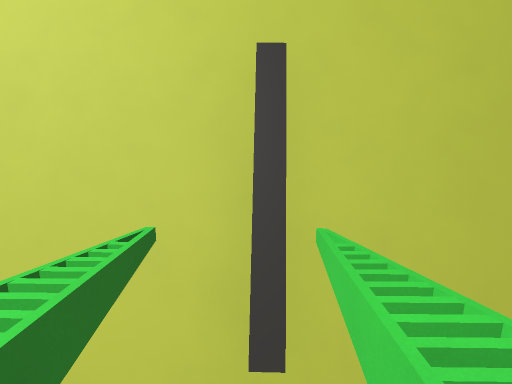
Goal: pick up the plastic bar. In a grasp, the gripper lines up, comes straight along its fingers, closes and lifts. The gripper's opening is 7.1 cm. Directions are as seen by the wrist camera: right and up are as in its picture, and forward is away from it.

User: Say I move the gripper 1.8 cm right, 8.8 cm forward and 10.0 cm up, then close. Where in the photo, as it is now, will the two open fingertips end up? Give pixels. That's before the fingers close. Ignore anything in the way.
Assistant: (219, 77) and (319, 78)

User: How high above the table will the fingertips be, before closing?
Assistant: 2.1 cm

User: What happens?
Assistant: It's held firmly, and lifts cleanly.

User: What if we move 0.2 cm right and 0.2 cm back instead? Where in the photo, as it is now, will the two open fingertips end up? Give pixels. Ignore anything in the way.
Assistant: (158, 234) and (321, 235)

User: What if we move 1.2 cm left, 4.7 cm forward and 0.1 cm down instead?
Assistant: (160, 225) and (281, 226)
